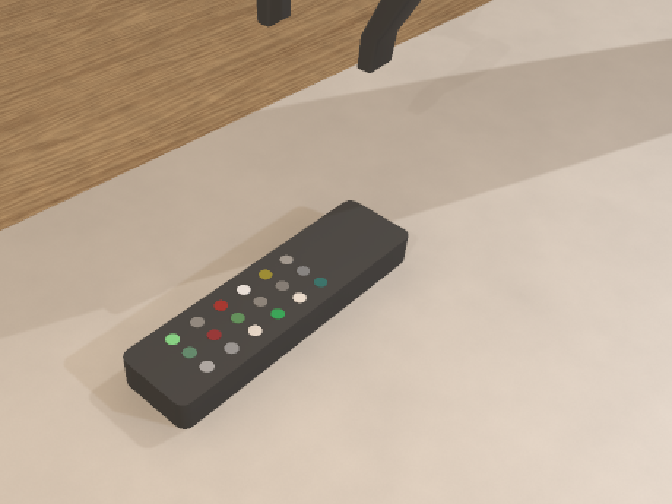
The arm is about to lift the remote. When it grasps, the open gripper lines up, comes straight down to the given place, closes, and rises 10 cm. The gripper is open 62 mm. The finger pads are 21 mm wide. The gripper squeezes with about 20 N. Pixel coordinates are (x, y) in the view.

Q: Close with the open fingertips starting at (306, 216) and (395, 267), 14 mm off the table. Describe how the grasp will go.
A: It's held firmly, and lifts cleanly.
